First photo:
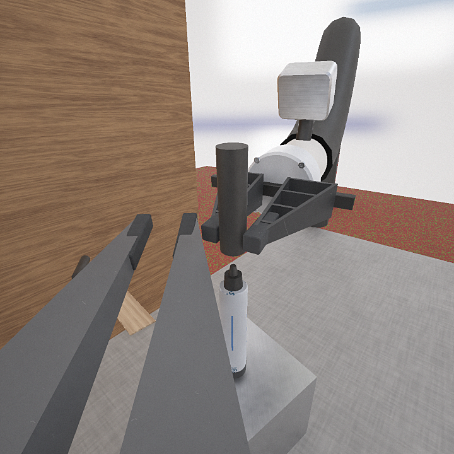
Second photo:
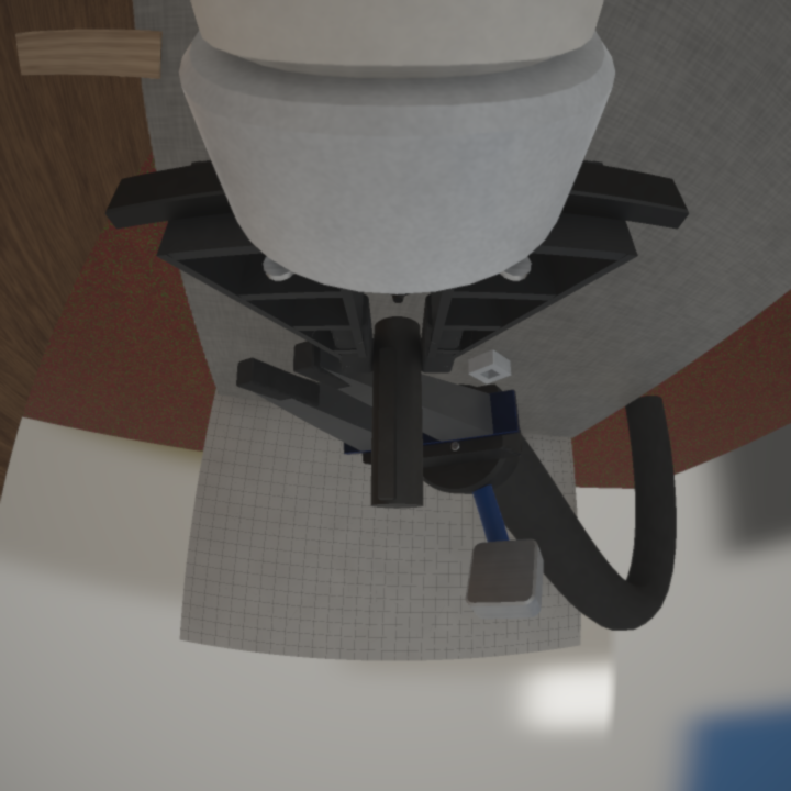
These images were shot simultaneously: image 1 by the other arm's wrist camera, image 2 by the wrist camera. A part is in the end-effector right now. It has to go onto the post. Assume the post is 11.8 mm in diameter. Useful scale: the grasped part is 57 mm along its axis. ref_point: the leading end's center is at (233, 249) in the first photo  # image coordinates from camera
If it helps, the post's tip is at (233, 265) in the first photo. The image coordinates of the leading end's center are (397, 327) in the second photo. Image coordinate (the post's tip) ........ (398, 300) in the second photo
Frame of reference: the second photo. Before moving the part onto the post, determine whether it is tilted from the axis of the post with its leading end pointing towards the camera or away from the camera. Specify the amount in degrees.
towards, 5°
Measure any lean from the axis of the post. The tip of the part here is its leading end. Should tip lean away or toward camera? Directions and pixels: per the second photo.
away
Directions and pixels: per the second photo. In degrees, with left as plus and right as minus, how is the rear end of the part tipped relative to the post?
-2°
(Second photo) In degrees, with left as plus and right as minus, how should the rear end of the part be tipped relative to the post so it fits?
+2°
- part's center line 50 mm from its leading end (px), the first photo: (232, 161)
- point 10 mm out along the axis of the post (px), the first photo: (233, 250)
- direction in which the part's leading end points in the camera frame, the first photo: [0.02, 0.86, 0.51]
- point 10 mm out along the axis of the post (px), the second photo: (396, 324)
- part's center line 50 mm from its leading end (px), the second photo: (397, 480)
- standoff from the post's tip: 11.1 mm
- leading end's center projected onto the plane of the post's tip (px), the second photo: (398, 300)
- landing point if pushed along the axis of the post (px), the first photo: (233, 265)
